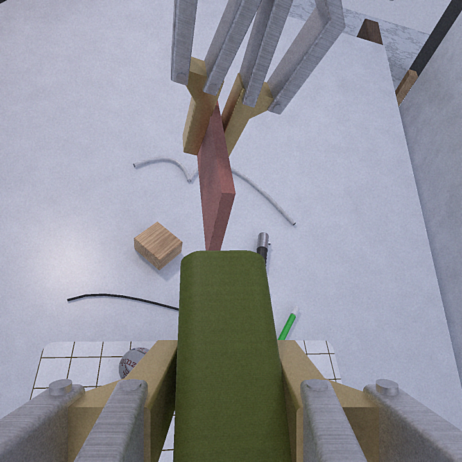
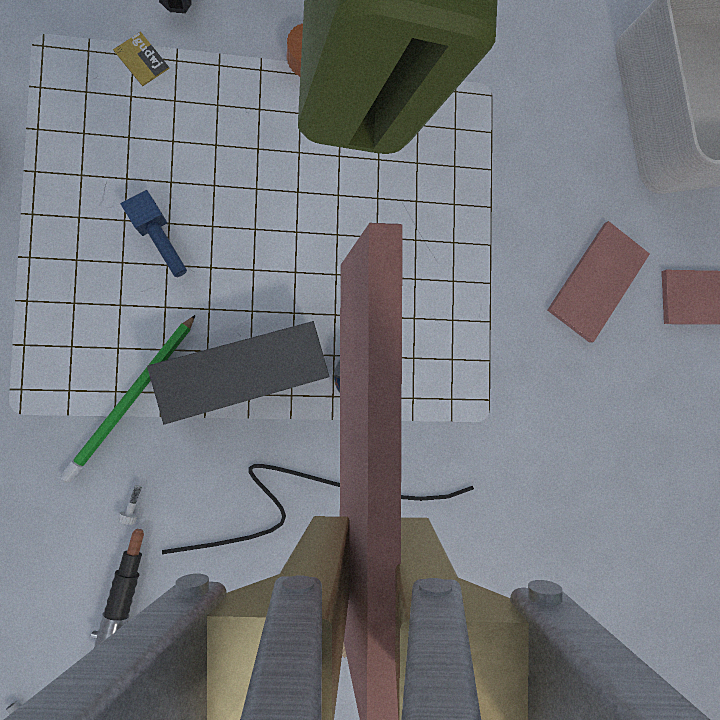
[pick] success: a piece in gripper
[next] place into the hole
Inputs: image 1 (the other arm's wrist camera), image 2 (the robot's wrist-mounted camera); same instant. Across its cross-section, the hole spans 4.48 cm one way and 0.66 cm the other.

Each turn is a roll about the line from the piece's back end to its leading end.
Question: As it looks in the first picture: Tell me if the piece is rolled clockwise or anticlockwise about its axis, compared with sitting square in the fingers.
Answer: anticlockwise
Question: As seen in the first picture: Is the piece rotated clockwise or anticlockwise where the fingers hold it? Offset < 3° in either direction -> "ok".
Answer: anticlockwise
